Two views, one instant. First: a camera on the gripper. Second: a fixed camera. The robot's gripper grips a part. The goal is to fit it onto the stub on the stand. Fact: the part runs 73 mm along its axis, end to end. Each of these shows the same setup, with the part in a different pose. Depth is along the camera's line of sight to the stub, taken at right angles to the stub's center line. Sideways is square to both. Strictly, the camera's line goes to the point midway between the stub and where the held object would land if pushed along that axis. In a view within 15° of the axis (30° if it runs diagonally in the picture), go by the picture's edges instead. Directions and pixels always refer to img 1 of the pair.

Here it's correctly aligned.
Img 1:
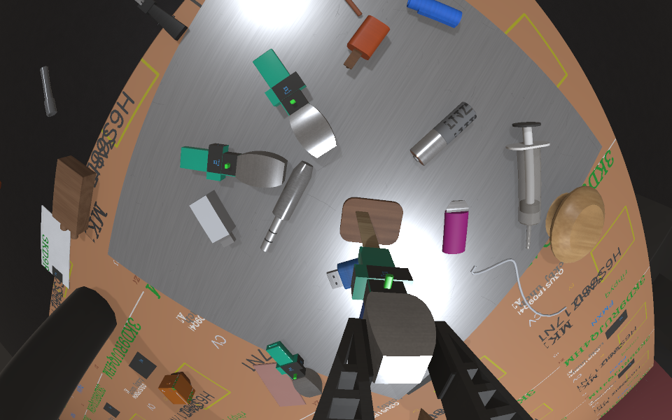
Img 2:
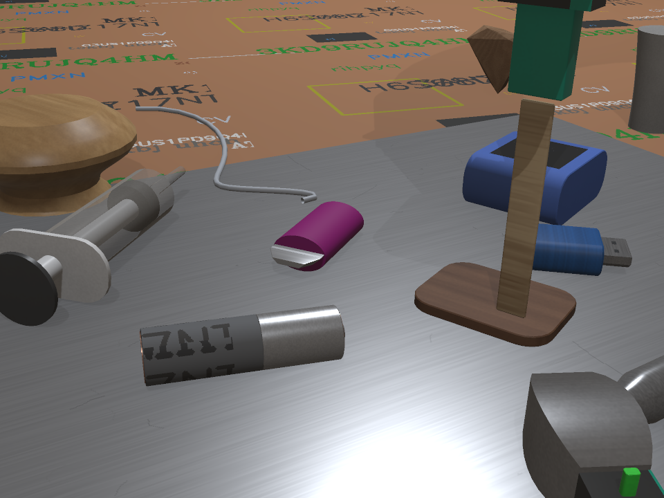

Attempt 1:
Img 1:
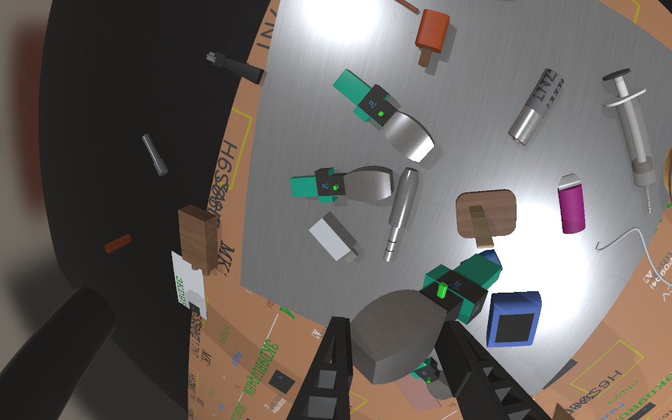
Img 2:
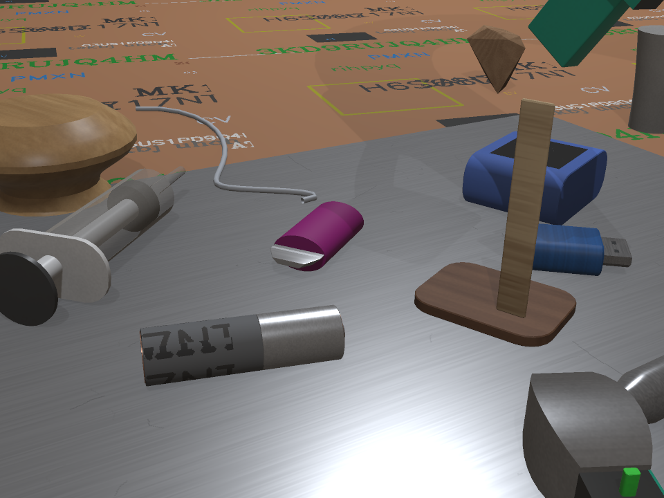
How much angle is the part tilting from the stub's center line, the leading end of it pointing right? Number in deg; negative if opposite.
32
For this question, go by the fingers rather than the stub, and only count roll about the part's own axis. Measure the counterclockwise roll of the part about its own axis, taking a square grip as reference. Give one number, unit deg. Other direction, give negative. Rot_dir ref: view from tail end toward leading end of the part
12
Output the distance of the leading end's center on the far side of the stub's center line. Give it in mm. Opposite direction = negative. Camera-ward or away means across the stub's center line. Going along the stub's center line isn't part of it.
2.6
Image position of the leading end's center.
x=487, y=266
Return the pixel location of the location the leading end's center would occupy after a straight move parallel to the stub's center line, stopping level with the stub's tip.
x=484, y=252
